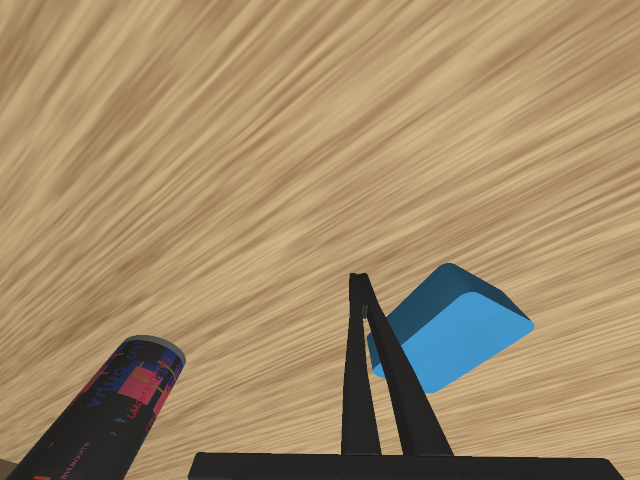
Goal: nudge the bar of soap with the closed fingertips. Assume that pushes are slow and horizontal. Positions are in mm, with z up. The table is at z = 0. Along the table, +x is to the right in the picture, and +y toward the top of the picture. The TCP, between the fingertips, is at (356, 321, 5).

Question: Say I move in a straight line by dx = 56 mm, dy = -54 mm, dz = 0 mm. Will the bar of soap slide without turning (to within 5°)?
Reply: No

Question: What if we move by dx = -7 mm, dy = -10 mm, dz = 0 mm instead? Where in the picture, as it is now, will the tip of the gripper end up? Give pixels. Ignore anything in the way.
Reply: (346, 291)

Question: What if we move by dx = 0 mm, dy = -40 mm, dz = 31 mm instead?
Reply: (359, 362)

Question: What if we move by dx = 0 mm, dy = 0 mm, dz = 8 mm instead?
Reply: (359, 287)
